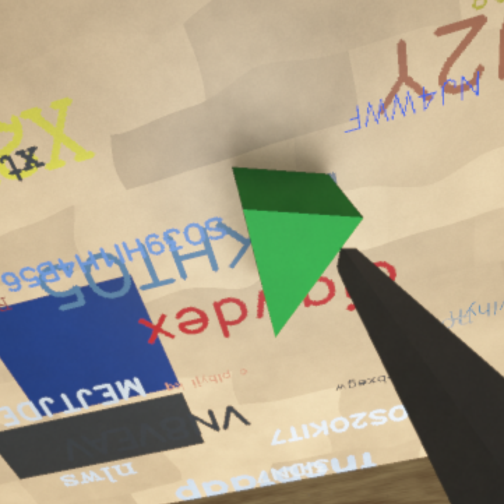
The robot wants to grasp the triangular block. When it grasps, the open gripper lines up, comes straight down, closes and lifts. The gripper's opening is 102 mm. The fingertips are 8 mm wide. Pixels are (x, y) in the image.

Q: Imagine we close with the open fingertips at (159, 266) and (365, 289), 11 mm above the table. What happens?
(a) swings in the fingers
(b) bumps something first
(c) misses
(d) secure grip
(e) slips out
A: d
